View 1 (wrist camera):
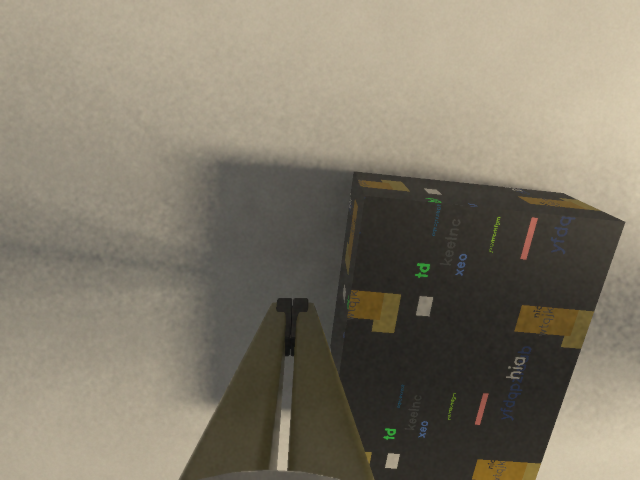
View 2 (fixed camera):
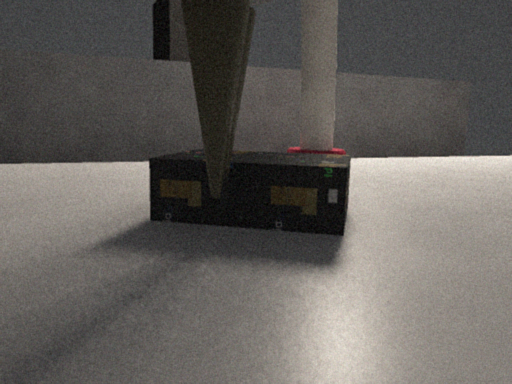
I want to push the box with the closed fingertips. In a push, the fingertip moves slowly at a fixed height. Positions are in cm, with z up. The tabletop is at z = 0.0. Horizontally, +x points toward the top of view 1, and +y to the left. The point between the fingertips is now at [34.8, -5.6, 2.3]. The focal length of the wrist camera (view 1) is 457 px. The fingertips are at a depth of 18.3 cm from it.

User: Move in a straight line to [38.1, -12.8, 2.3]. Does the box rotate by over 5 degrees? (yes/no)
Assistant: yes
